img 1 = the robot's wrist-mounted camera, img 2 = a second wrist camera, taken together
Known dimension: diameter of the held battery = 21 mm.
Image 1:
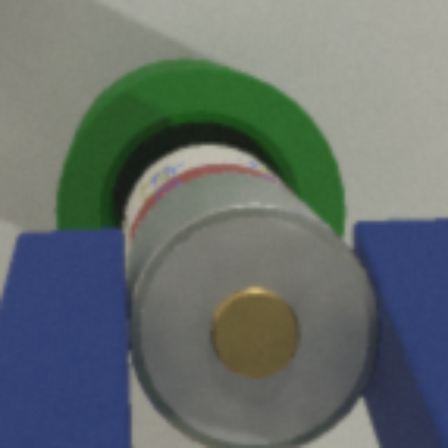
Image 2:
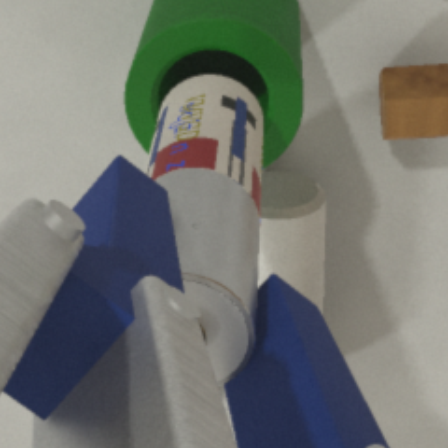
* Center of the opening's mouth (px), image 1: (200, 212)
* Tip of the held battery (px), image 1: (208, 229)
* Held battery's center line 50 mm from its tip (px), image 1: (237, 293)
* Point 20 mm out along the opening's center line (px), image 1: (208, 231)
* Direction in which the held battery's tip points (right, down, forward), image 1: [0.02, -0.04, 1.00]
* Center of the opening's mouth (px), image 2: (212, 103)
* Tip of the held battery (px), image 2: (210, 122)
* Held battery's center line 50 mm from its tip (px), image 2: (191, 257)
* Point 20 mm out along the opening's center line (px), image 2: (206, 146)
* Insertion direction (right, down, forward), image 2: [0.16, -0.45, 0.88]
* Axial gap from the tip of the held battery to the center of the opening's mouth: 10.9 mm
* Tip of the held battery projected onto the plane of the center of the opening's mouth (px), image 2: (214, 99)
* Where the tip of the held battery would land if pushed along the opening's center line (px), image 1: (203, 219)
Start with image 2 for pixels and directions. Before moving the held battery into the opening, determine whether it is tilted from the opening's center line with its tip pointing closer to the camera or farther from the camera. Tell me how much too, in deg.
0°
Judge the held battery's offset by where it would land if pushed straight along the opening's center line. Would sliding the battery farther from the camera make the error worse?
No
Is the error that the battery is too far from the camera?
No
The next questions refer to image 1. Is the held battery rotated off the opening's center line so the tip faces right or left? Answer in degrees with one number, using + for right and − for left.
0
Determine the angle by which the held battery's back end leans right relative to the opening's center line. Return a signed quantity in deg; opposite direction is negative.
0
